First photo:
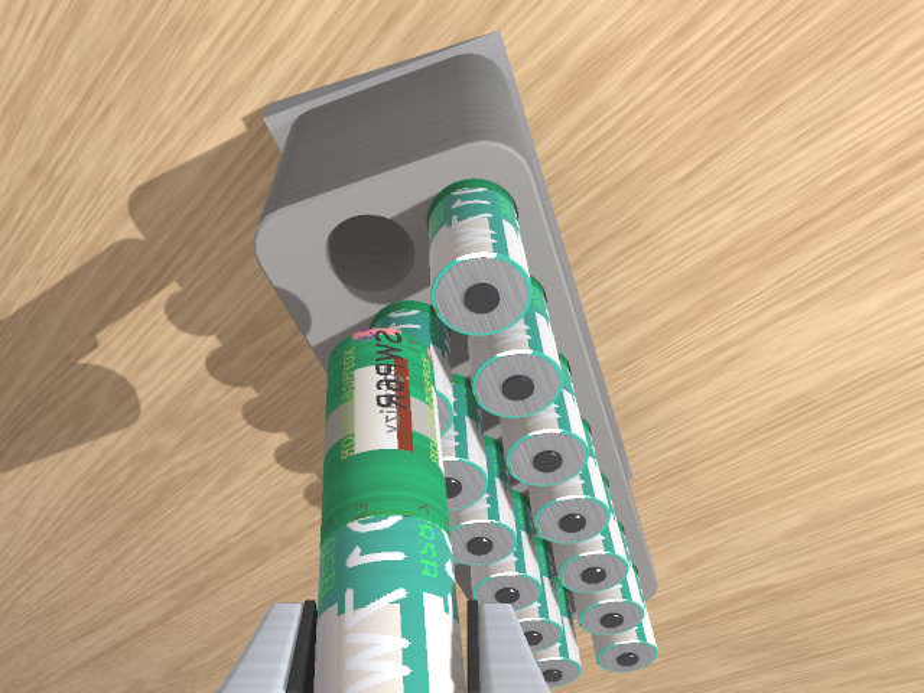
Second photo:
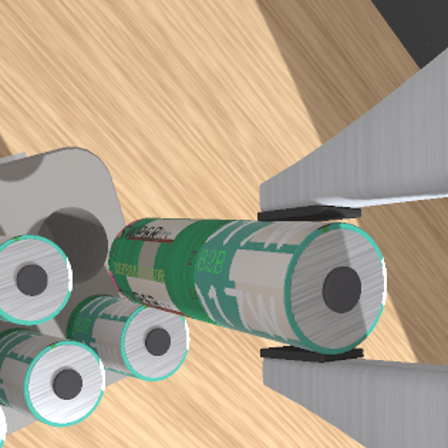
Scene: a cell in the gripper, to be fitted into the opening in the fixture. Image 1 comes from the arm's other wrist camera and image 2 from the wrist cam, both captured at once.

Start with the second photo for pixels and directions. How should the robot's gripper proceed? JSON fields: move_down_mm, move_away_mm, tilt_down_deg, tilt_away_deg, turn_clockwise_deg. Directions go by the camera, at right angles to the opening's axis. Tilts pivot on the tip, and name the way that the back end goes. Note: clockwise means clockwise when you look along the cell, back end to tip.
{"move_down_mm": -4.2, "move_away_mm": 0.0, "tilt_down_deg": -3, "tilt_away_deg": 5, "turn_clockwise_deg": 0}
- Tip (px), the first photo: (380, 365)
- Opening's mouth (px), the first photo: (370, 254)
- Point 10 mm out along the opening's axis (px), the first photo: (368, 277)
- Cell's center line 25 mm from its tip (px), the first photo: (383, 466)
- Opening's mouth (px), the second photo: (73, 245)
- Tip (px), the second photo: (148, 261)
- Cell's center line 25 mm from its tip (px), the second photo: (199, 269)
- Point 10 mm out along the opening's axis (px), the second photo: (89, 245)
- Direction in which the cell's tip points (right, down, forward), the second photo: [-0.52, -0.11, 0.85]
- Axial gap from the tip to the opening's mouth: 42.1 mm
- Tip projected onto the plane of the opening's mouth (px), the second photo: (73, 260)
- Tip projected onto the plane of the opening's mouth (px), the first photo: (387, 254)
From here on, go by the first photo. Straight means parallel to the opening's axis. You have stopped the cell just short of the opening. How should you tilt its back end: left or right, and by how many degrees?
Left, 3.8°
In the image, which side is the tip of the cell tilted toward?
Left
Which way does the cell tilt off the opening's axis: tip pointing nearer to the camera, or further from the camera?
Nearer
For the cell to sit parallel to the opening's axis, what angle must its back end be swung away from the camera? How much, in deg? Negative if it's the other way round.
-5.0
